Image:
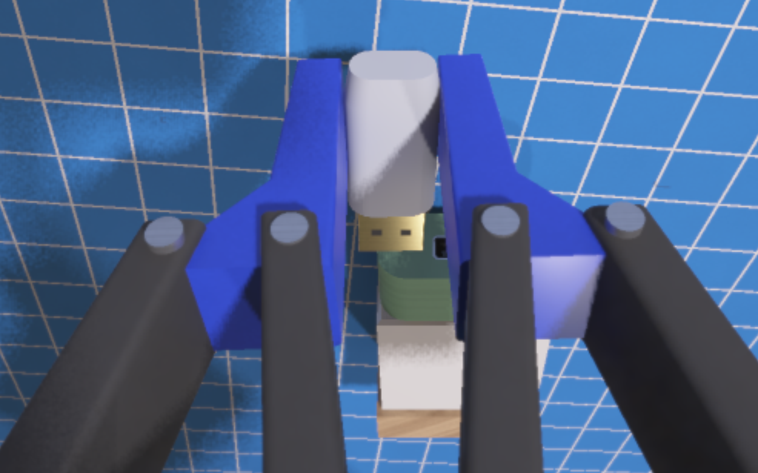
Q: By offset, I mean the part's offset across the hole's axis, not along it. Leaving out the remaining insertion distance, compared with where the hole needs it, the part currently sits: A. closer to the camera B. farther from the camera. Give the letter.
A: A
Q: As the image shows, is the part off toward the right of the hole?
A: No
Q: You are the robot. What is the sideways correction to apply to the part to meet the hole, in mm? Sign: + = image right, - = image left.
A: +14.8 mm
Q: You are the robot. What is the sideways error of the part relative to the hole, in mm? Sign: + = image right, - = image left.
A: -14.8 mm
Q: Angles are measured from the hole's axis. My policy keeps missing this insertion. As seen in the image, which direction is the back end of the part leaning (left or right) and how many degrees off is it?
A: Right, 2 degrees
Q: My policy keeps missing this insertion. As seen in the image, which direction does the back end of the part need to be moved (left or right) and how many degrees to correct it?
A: Left, 2 degrees
